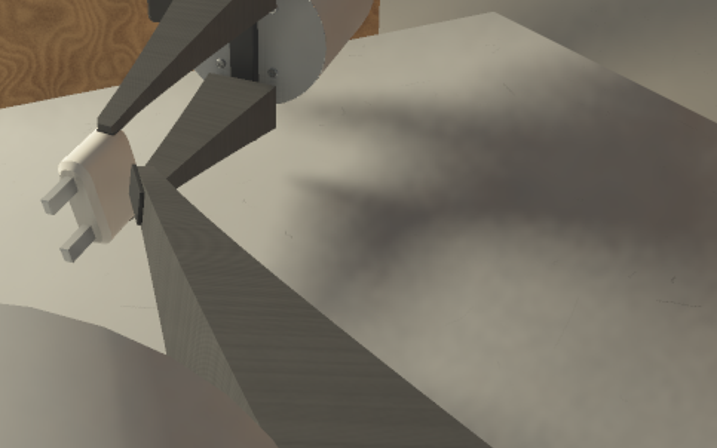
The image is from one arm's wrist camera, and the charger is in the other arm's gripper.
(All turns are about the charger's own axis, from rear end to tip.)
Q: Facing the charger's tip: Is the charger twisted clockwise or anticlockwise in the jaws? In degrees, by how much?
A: Anticlockwise, 11.3°
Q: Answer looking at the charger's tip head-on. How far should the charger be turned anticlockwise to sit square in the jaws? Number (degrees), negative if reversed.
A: -11.3
